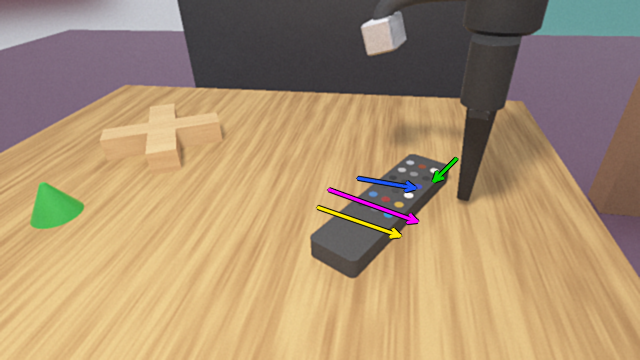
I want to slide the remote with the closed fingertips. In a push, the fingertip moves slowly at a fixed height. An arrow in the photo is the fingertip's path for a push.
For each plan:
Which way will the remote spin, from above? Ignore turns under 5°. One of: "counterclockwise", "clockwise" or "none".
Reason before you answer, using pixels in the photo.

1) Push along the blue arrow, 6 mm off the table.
Center of mass: (387, 205)
Path: (358, 178) to (414, 187)
Looking along the push, its line passes 36 mm left of the center of mass.
Pushing on the left turns it clockwise.
Answer: clockwise
